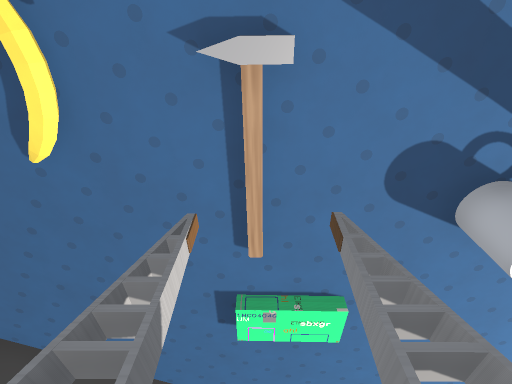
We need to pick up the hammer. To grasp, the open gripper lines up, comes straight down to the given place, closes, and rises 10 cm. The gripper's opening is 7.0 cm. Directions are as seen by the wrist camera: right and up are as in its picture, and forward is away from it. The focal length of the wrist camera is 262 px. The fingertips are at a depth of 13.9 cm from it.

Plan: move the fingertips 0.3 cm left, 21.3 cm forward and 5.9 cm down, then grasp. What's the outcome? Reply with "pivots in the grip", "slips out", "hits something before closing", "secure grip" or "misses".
pivots in the grip

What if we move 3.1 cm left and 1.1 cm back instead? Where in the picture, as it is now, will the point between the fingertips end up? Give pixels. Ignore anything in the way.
[200, 221]

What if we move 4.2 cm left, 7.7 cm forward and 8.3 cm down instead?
[209, 310]
